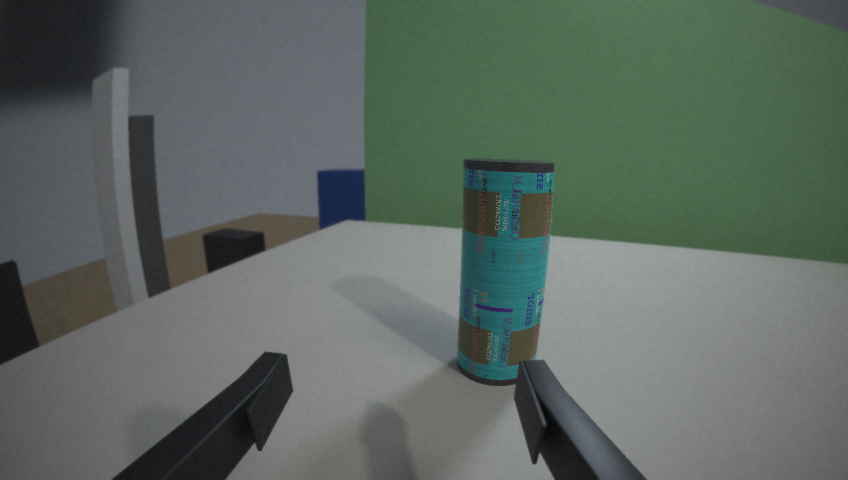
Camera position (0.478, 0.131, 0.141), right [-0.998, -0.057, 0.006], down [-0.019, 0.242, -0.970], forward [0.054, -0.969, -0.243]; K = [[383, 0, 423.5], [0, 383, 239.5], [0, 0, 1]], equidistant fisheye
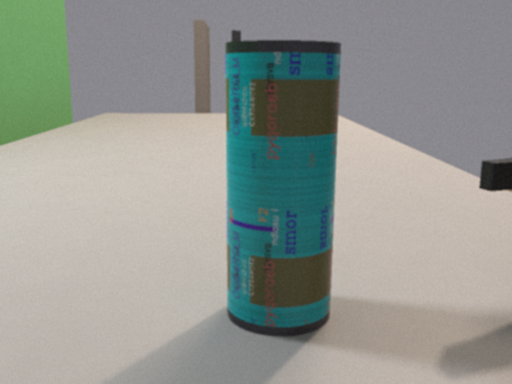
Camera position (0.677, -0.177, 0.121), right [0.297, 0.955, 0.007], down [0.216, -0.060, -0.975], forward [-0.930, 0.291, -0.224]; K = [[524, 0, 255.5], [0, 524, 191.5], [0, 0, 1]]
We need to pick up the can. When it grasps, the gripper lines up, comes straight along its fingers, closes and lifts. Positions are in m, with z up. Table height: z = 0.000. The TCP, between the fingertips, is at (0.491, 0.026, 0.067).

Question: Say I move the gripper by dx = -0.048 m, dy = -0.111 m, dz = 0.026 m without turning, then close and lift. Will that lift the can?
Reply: Yes.

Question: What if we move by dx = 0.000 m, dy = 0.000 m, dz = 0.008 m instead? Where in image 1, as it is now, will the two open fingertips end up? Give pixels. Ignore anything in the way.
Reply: (286, 352) and (519, 359)

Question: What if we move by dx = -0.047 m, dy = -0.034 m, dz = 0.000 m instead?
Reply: (429, 335) and (606, 331)

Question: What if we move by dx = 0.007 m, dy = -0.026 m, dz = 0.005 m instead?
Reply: (296, 326) and (488, 332)

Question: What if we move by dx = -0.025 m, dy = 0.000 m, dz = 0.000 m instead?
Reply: (360, 379) and (585, 377)

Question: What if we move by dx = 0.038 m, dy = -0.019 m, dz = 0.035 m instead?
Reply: (212, 255) and (407, 260)

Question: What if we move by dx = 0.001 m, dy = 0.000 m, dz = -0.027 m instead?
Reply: (299, 429) and (505, 437)

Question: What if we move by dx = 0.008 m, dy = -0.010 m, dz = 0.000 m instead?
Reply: (280, 355) and (489, 364)

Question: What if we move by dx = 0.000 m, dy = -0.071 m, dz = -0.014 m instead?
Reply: (343, 320) and (491, 322)
